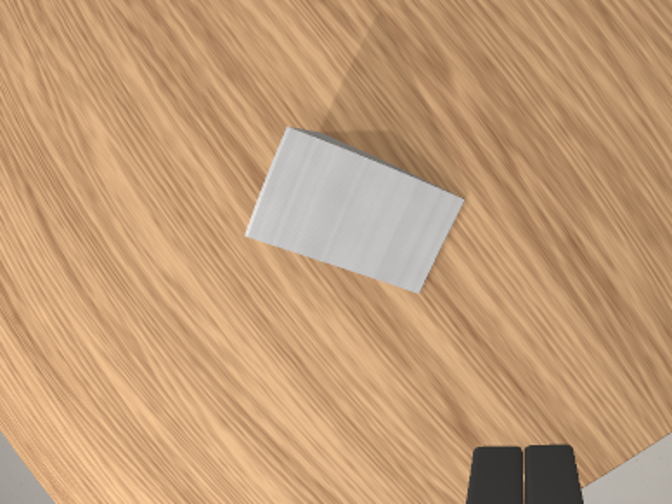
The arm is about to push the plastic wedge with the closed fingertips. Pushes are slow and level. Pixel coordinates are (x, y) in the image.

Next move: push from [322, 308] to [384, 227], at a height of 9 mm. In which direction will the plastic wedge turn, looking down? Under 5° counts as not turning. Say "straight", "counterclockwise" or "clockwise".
counterclockwise

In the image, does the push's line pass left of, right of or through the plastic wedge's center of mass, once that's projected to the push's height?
Right of it

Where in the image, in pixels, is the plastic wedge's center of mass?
[339, 203]
